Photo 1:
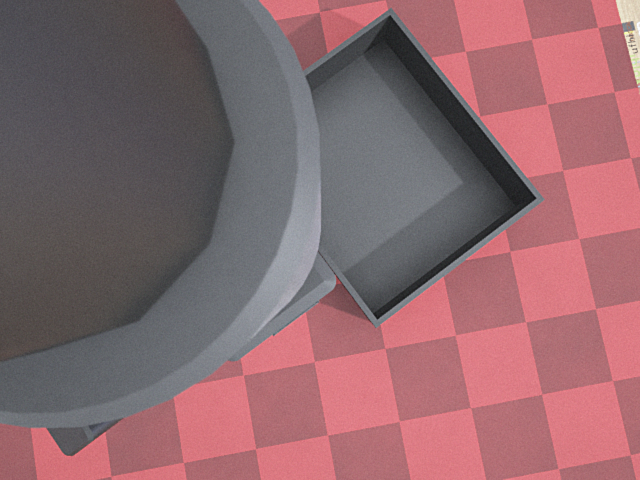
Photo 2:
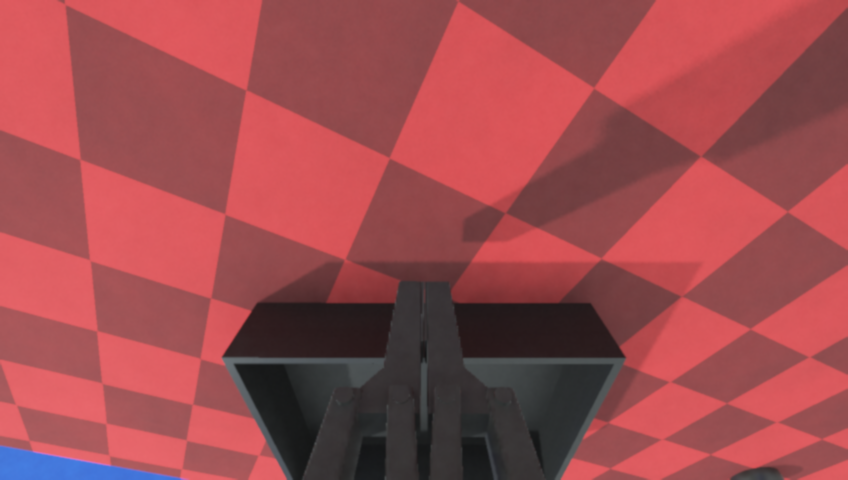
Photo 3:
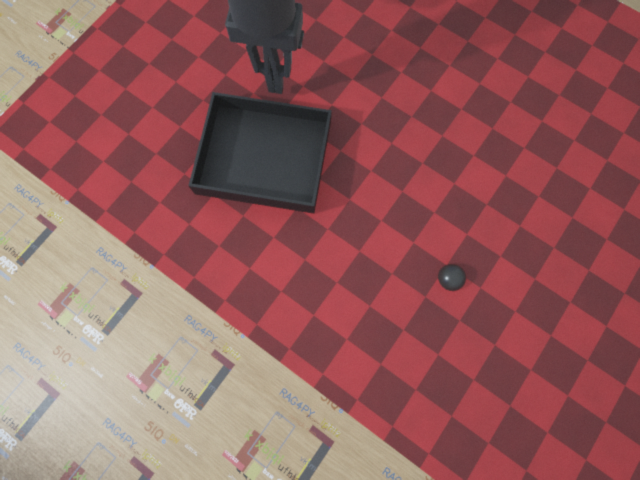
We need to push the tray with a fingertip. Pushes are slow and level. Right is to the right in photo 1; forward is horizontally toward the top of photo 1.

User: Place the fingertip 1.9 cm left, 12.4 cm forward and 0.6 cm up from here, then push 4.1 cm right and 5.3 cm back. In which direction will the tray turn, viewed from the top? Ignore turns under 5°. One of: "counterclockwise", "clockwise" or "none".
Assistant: counterclockwise
